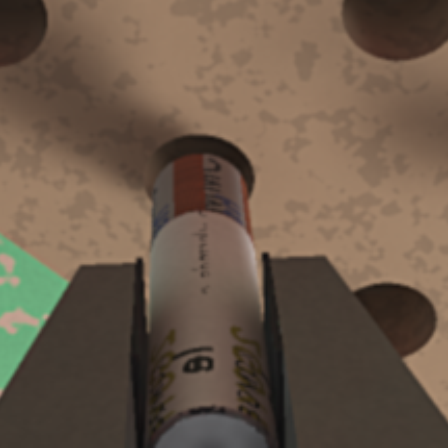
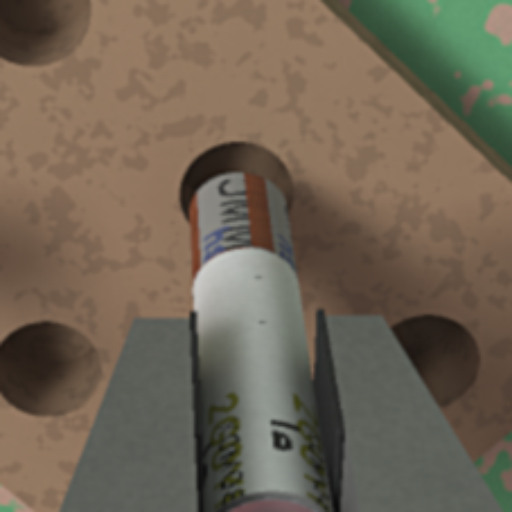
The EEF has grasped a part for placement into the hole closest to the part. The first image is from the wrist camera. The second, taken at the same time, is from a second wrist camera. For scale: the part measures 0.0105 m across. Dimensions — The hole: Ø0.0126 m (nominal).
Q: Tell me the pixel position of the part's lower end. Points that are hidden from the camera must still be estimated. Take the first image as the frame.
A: (199,195)
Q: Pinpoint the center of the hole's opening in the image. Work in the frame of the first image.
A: (198,179)
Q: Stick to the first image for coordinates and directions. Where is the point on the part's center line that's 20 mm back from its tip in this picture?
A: (204,295)
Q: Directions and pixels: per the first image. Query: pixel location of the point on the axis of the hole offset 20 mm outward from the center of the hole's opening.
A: (198,307)
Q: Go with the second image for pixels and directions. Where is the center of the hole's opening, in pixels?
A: (236,194)
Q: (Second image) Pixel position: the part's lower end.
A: (238,210)
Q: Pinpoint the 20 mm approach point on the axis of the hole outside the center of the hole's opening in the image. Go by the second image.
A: (254,281)
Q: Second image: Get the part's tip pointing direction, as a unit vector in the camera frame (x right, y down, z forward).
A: [0.03, -0.48, 0.88]
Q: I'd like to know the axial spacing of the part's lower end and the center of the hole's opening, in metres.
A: 0.0033
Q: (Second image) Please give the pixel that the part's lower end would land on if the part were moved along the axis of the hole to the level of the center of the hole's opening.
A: (235,197)
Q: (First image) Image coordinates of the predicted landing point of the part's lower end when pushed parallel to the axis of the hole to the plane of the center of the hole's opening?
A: (199,176)
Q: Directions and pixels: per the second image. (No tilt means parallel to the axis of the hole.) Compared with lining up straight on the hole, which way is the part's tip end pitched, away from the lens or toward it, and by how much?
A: Toward the lens, 10.8°
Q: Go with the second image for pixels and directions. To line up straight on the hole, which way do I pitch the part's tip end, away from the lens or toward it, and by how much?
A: Away from the lens, 10.8°
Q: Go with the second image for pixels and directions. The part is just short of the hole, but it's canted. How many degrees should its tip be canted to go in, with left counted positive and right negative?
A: +3.6°
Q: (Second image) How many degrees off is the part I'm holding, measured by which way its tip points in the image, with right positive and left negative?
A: 3.6°
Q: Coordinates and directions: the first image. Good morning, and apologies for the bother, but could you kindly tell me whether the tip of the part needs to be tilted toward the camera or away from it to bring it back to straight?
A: Toward
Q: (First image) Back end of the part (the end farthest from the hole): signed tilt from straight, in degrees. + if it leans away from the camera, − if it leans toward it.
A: -11.3°
